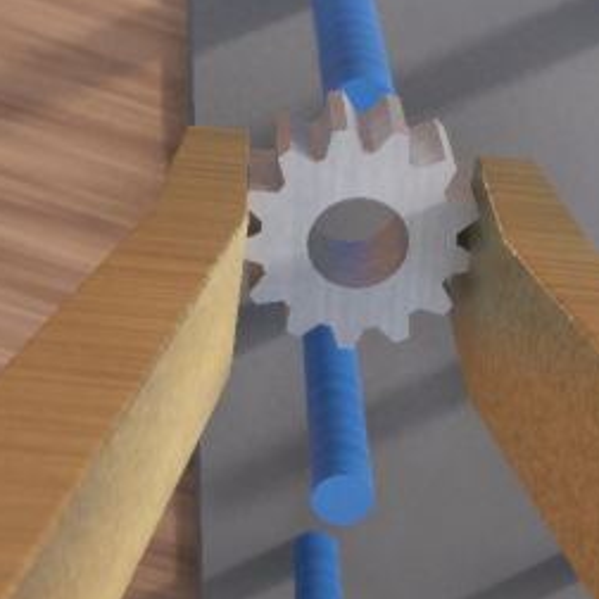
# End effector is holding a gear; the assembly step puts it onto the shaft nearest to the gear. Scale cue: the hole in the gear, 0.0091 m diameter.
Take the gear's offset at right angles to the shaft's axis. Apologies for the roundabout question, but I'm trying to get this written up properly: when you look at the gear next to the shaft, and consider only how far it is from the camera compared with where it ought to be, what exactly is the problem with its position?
It's too far from the camera
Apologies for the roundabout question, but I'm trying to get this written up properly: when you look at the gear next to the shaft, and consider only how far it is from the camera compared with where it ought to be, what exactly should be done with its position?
Move it closer to the camera
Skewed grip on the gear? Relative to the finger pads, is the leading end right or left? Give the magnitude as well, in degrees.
0°
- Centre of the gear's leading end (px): [351, 199]
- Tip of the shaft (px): [361, 113]
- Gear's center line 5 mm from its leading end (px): [354, 222]
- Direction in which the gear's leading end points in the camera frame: [0.00, -0.52, 0.85]
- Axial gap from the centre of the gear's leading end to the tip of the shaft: 10.8 mm
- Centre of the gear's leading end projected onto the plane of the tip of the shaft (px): [345, 153]
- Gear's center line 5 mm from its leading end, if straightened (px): [354, 222]
